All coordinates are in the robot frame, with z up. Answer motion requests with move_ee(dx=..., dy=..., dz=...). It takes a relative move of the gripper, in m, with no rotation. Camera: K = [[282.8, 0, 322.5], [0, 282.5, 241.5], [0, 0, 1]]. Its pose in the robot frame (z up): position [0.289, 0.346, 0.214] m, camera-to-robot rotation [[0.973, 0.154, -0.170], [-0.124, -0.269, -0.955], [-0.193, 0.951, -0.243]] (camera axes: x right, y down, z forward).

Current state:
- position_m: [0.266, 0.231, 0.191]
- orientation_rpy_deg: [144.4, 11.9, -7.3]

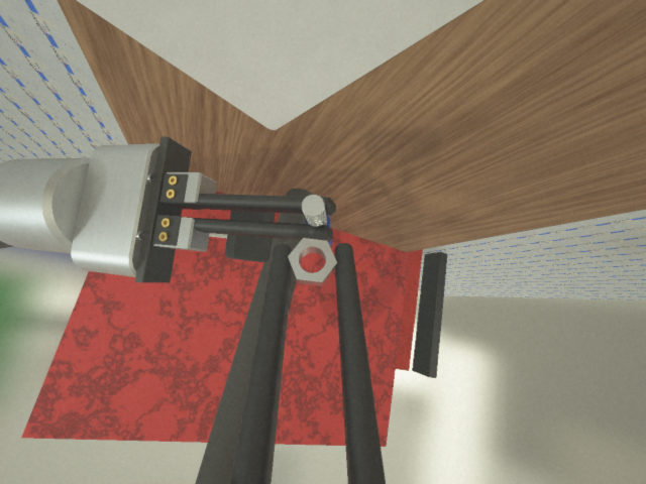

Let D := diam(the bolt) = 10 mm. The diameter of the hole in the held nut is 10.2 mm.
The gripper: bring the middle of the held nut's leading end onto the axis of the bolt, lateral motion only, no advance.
move_ee(dx=-0.005, dy=0.004, dz=-0.024)
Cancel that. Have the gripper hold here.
move_ee(dx=0.000, dy=0.000, dz=0.000)
